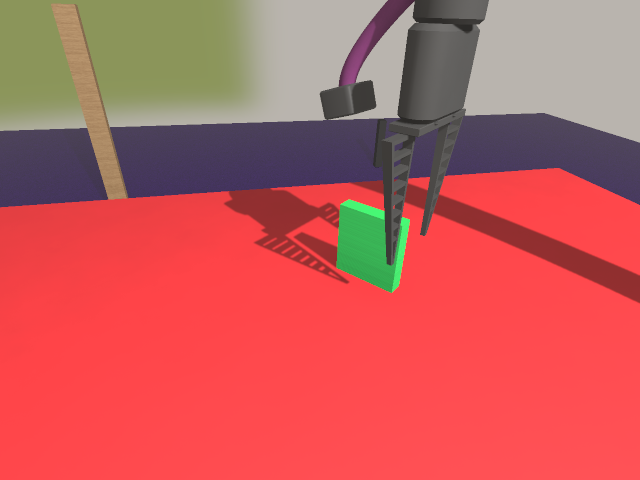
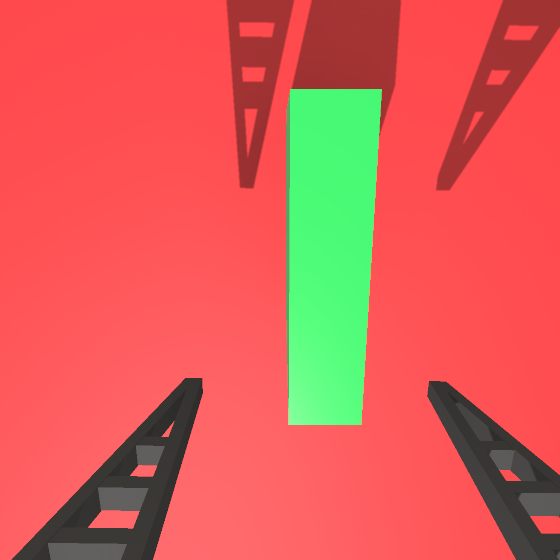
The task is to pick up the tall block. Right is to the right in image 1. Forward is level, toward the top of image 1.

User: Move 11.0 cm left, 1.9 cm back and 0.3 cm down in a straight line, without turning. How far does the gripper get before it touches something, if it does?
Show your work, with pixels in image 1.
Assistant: Path of the gripper's tip: (407, 248) to (288, 259)
Height above the table: 5.2 cm to 4.9 cm
After 3.1 cm, a finger hits the tall block at (398, 215).
Answer: About 3.1 cm
